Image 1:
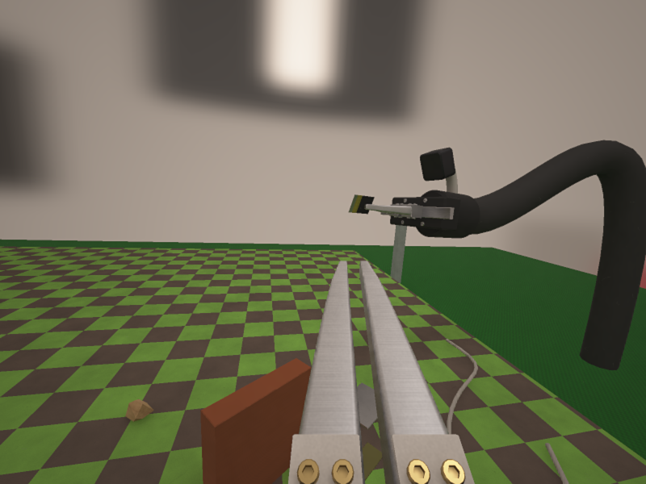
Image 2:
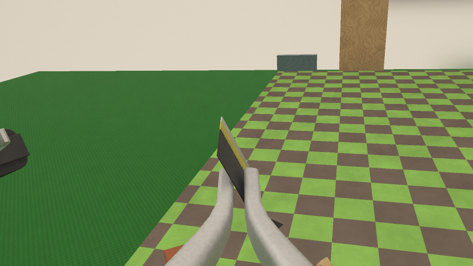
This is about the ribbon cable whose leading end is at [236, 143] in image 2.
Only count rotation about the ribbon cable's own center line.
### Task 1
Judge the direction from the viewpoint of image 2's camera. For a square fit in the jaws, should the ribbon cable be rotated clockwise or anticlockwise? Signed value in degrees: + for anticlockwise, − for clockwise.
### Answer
-26

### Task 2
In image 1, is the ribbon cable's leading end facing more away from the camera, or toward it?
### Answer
toward

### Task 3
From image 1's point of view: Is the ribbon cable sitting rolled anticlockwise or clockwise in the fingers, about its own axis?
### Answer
clockwise

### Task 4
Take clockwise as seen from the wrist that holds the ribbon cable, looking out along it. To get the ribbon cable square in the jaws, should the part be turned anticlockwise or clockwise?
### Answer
clockwise
